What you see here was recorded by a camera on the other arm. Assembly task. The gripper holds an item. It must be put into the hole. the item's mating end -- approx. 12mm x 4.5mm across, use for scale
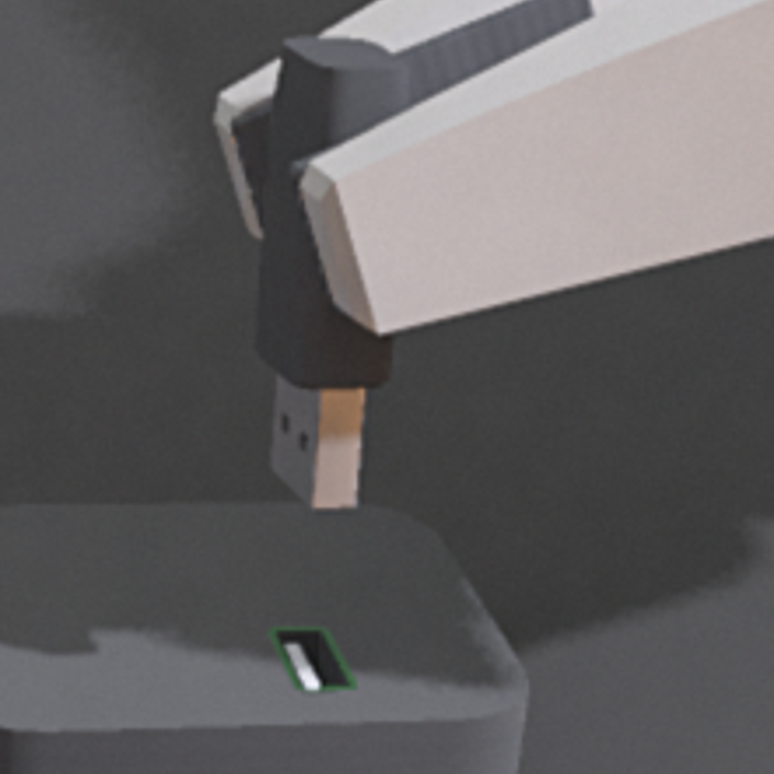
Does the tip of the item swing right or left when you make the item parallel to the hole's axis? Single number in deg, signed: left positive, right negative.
1
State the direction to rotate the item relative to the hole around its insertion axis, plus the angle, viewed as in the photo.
clockwise, 6°
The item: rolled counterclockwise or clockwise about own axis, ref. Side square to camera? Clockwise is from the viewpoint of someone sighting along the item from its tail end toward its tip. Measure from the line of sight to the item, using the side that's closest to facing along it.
Counterclockwise
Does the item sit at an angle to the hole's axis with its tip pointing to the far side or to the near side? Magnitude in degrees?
Near side, 4°
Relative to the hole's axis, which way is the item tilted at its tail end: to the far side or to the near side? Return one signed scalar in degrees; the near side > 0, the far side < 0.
-4
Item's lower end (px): (312, 488)
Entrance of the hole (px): (311, 658)
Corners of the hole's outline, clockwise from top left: (273, 631), (321, 630), (351, 686), (302, 688)
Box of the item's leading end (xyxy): [269, 466, 355, 510]
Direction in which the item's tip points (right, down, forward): [-0.07, 0.90, 0.43]
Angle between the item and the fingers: 69°
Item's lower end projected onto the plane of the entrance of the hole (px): (293, 667)
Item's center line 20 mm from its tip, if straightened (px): (332, 289)
